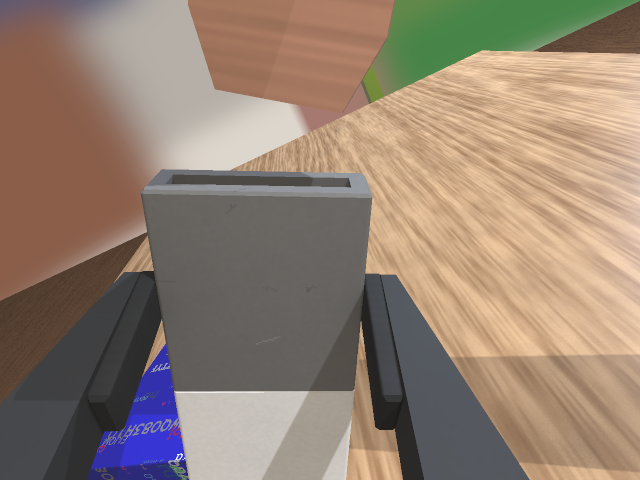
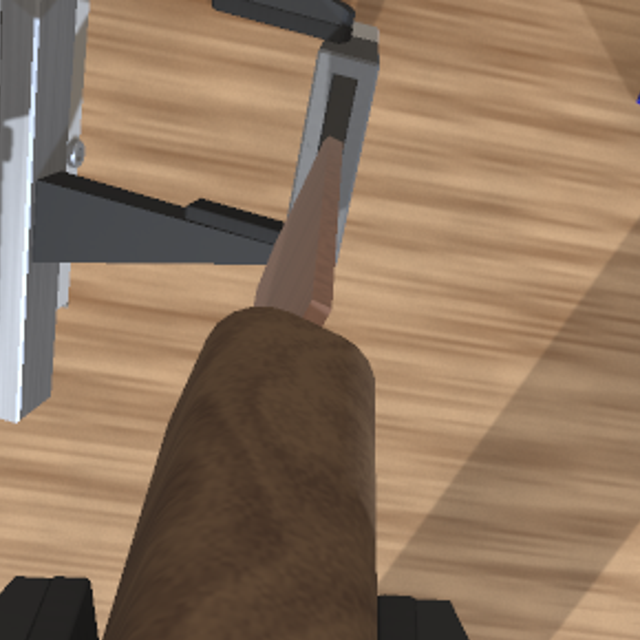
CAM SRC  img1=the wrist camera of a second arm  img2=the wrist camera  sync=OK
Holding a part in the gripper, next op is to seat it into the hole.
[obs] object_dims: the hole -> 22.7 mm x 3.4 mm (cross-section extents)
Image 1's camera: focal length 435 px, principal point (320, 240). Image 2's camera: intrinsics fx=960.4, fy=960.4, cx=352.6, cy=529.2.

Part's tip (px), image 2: (301, 195)
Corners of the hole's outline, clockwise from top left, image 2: (332, 73), (358, 79), (322, 248), (299, 243)
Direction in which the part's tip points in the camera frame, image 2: [0.01, -0.62, 0.78]
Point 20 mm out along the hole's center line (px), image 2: (320, 197)
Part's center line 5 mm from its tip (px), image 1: (283, 52)
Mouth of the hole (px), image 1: (260, 180)
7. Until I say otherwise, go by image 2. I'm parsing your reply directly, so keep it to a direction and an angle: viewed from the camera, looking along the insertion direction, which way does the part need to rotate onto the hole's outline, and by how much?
counterclockwise 14°
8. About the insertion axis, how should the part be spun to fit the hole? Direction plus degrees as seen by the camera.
CCW 14°
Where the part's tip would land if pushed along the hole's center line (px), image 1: (279, 188)
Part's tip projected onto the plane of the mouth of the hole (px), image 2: (306, 179)
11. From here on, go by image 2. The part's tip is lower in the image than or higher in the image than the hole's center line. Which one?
Lower
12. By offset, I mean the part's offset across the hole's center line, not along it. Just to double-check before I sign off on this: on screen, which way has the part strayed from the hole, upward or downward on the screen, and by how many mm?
Downward, 1.9 mm
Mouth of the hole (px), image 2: (327, 164)
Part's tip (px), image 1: (278, 100)
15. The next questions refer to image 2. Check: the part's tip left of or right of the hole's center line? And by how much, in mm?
Left, 2.9 mm
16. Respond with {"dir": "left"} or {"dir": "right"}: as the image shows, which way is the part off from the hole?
{"dir": "left"}
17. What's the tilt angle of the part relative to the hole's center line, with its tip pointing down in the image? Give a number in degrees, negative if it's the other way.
-7
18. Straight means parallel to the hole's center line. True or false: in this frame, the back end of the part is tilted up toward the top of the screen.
False
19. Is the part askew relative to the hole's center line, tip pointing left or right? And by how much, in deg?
0°
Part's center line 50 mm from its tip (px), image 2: (271, 393)
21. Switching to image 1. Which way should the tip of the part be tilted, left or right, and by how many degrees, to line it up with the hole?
Right, 7 degrees
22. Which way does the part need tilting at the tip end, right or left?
Right
